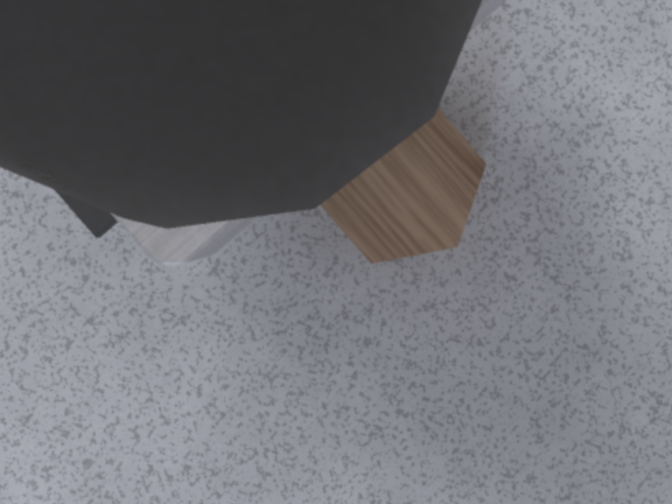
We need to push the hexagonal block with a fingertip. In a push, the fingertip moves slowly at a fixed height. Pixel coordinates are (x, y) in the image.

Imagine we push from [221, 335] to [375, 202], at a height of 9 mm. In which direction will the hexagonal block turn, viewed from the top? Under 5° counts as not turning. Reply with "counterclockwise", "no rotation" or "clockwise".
no rotation
